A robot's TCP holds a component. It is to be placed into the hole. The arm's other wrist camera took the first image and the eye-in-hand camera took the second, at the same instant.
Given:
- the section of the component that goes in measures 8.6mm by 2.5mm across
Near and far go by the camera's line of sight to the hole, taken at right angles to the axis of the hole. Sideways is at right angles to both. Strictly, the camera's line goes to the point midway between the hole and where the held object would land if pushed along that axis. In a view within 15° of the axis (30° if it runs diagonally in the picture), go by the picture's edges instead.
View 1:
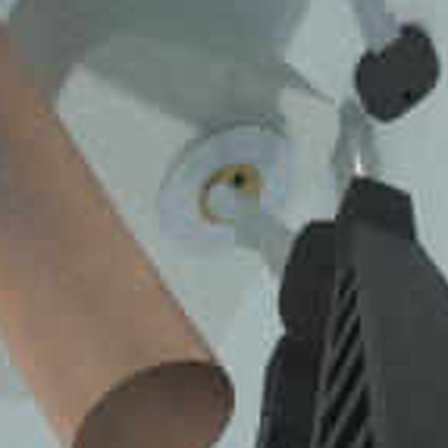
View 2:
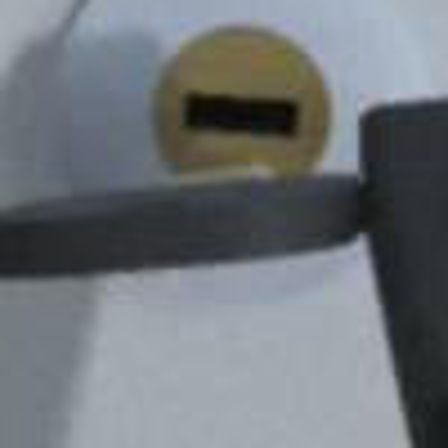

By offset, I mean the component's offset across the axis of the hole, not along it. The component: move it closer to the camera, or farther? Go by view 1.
Farther

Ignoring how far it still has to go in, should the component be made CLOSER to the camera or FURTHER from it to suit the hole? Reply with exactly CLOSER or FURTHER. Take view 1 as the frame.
FURTHER

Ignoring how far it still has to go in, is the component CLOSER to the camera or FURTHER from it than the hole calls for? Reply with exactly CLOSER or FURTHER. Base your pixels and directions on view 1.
CLOSER

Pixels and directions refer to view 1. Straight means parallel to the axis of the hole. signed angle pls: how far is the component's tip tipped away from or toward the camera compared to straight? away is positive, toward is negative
+4°

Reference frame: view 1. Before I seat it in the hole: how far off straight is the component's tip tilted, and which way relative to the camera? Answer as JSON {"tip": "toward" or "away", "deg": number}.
{"tip": "away", "deg": 4}

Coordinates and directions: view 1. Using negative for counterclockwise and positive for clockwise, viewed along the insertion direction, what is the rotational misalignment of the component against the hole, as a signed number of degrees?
-10°

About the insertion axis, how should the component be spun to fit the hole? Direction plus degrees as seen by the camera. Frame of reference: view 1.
CW 10°

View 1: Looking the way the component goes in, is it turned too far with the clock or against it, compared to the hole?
Against it

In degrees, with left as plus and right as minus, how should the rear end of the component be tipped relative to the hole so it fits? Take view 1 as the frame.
+6°

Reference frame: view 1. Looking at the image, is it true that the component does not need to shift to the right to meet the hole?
No

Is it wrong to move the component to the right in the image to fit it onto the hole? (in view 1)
No
